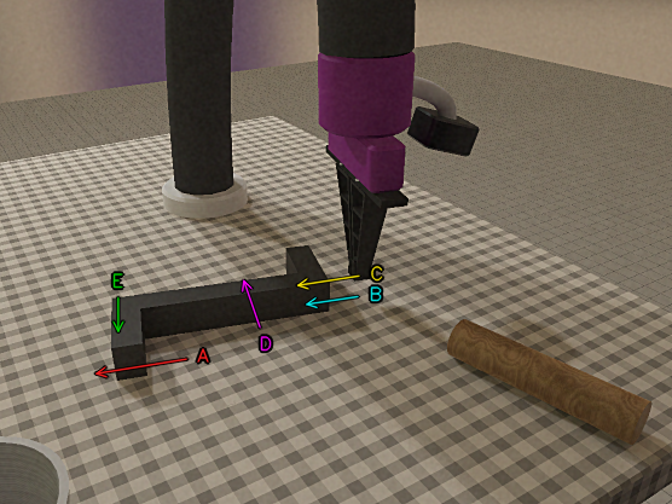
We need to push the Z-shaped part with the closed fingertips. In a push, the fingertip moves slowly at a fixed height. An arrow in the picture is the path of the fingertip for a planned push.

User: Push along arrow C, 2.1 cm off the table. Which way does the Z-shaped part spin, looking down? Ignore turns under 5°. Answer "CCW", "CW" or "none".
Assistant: none

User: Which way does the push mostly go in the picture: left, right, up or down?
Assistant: left

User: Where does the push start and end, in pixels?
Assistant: From (359, 275) to (298, 285)
